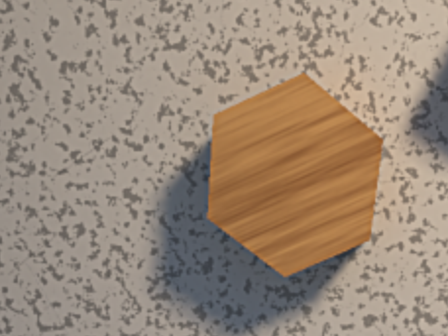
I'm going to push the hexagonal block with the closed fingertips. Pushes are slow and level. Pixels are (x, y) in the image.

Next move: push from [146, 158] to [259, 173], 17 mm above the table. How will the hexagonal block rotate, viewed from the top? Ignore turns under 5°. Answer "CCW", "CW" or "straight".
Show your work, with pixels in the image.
In the image, it goes mostly right.
The center of mass is at [296, 180].
The push's line passes through the center of mass.
Pushing right, through the center of mass, slides it with almost no turn.
Answer: straight
